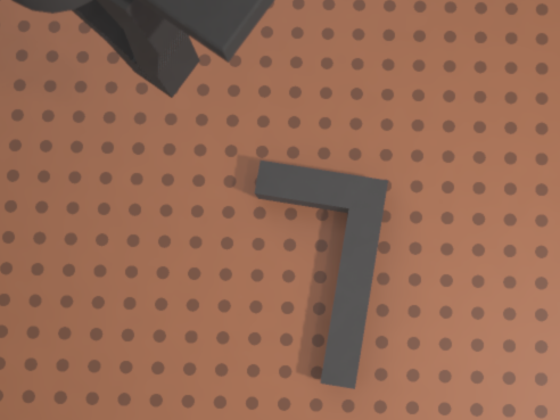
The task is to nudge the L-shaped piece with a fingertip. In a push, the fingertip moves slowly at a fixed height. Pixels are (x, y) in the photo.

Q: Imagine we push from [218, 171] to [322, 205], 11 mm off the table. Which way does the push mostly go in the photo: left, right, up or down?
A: right

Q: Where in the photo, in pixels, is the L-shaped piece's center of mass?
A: [339, 251]

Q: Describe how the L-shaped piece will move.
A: It slides, and turns clockwise by about 20° (seen from above).
